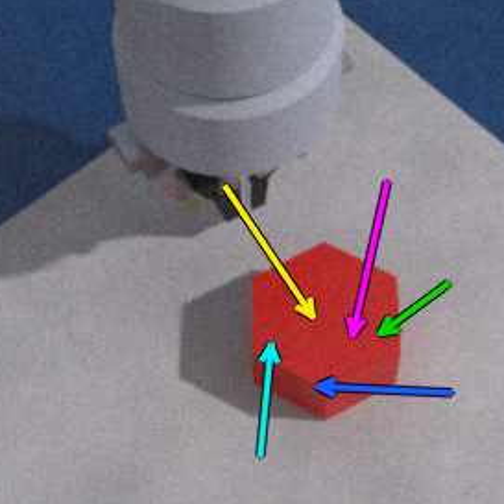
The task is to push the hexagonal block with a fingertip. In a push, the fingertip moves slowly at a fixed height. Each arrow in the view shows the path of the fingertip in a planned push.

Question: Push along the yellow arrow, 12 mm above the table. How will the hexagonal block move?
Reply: It slides along with almost no turn.
